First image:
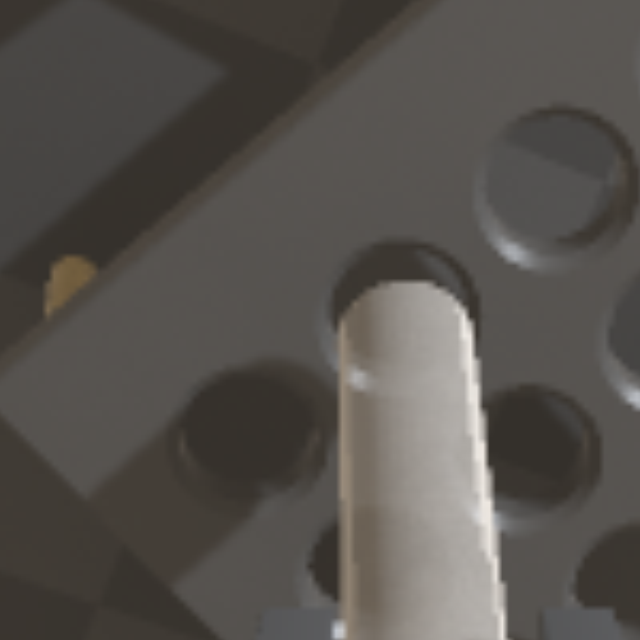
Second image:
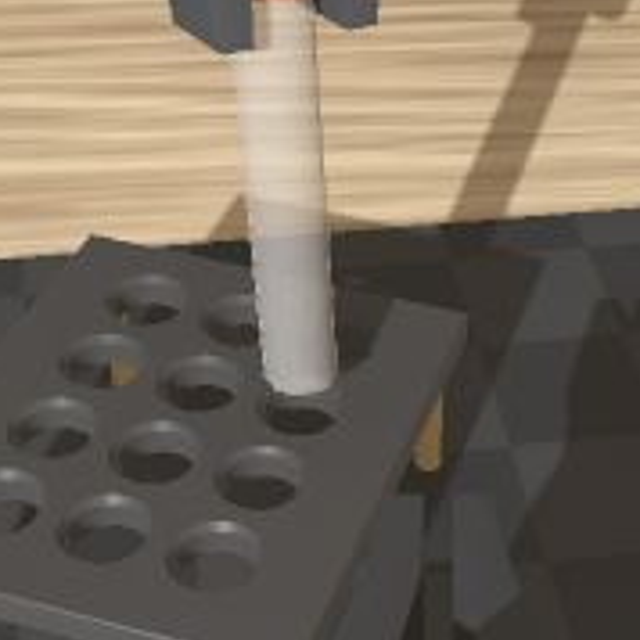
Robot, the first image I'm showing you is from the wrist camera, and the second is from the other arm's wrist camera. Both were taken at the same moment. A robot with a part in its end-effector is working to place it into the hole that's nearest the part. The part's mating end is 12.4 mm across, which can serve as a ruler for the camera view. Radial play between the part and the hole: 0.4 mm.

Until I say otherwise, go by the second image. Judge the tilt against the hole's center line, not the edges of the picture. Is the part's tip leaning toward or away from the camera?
It's leaning toward the camera.
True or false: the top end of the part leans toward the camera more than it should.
False
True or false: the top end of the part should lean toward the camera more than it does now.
True
